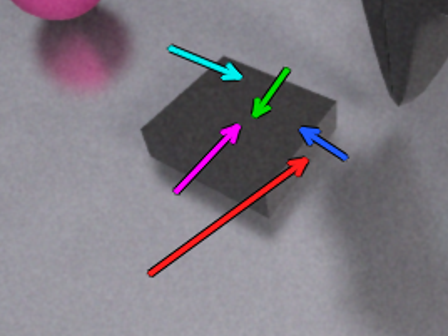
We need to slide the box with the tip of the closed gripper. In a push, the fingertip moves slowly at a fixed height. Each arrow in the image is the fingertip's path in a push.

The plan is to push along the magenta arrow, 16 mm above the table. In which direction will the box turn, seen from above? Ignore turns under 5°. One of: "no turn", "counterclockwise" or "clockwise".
no turn
